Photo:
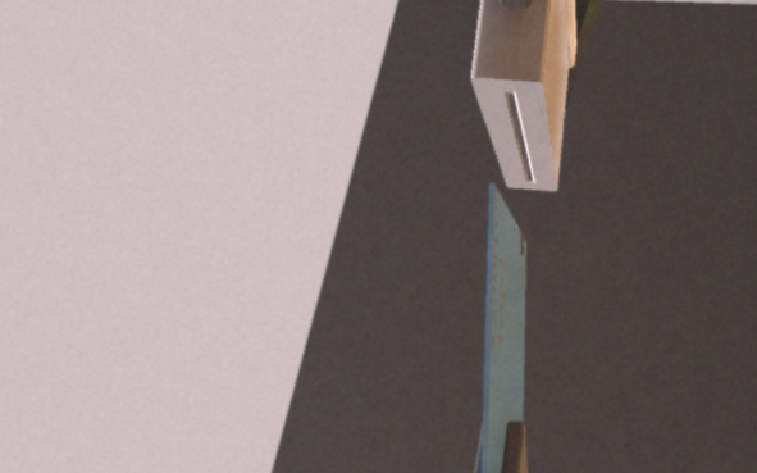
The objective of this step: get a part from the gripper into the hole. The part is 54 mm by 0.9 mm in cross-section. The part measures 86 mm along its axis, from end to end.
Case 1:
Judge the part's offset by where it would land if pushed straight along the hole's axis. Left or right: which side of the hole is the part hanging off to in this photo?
left
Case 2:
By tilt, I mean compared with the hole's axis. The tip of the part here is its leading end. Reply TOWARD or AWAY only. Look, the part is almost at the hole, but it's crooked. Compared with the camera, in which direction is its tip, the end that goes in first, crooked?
TOWARD
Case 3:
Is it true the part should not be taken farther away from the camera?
No
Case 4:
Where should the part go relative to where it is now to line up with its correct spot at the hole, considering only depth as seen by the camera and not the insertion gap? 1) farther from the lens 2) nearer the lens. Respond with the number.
1
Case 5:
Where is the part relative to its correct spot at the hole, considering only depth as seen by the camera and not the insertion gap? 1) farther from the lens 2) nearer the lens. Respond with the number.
2
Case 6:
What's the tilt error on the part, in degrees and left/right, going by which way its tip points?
4.8° left
